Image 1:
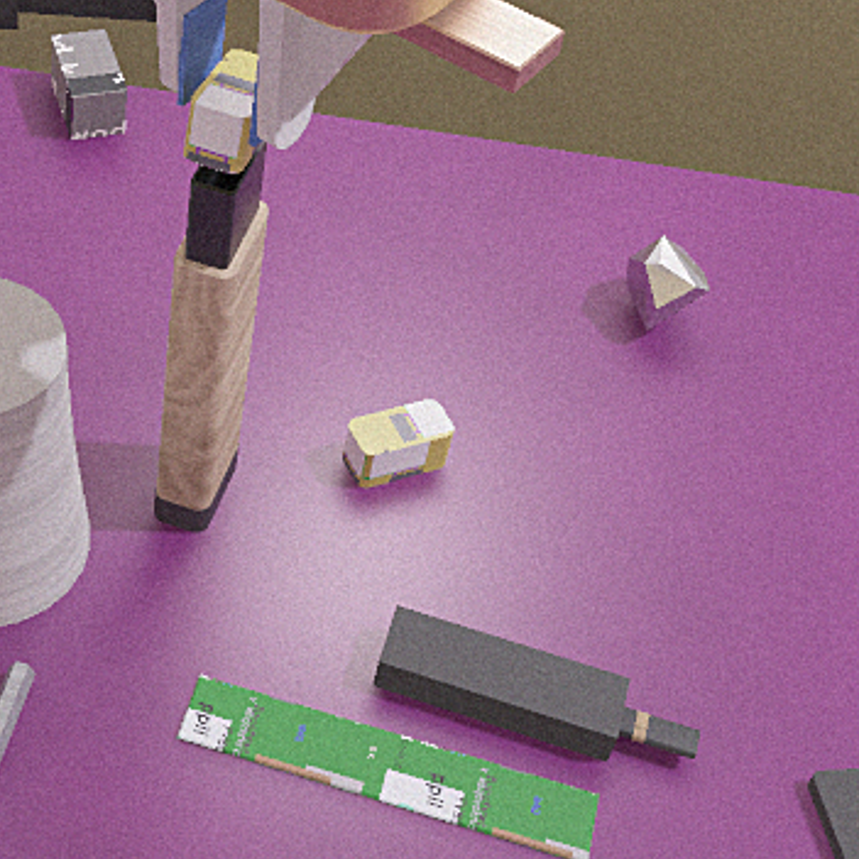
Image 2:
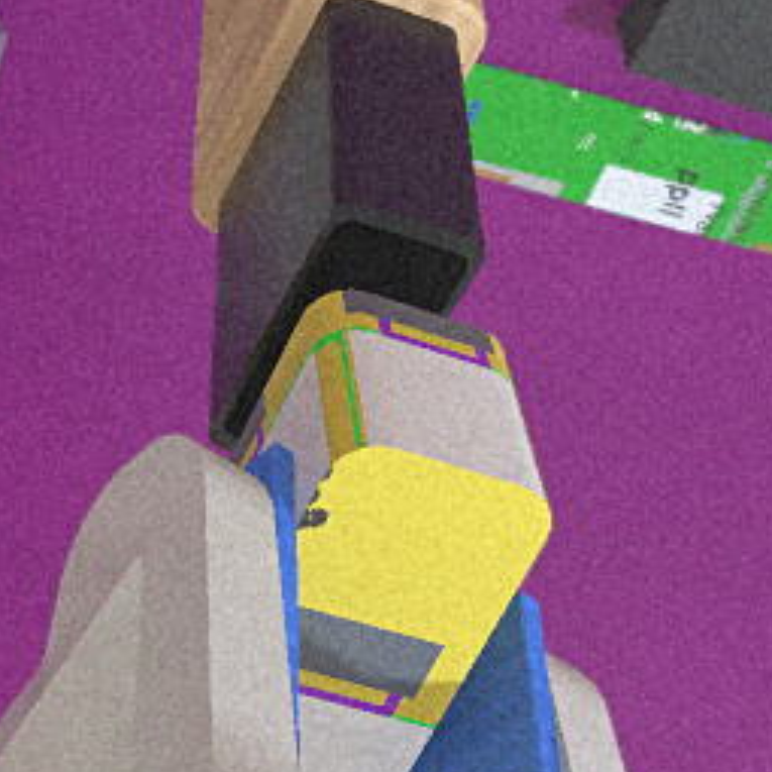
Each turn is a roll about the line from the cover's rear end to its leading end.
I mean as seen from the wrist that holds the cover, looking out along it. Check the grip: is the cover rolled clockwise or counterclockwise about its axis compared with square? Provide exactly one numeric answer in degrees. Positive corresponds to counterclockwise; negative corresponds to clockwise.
17.3

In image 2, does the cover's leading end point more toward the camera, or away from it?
Away

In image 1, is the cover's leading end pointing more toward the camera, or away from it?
Away
